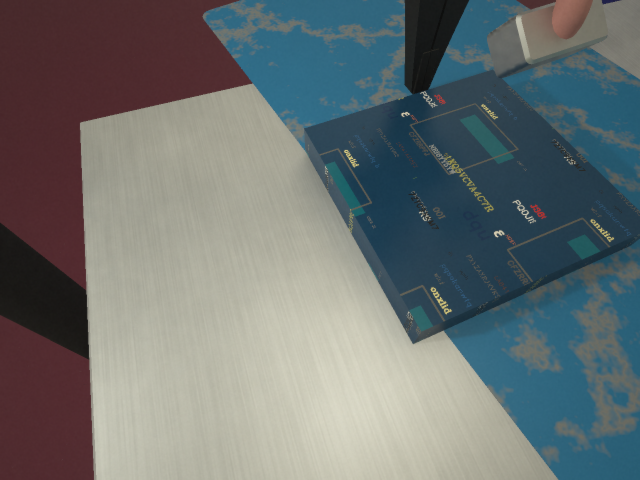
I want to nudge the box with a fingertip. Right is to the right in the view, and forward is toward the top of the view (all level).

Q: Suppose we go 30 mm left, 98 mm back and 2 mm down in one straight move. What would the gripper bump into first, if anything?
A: The box
